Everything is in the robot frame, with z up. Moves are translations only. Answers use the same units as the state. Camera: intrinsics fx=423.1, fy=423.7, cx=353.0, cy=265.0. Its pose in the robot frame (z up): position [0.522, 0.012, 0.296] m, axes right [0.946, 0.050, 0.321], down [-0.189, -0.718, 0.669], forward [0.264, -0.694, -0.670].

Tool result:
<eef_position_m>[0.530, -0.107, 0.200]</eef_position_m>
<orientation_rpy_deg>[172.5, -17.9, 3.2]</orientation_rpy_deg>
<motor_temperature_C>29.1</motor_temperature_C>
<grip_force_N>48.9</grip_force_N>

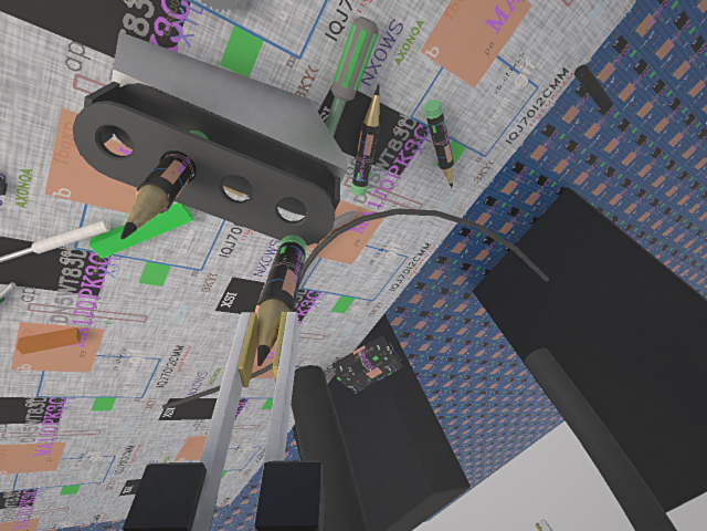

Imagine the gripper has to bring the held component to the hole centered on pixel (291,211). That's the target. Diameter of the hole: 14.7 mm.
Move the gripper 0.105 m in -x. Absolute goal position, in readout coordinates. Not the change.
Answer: [0.425, -0.107, 0.200]
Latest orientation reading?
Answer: [172.5, -17.9, 3.2]
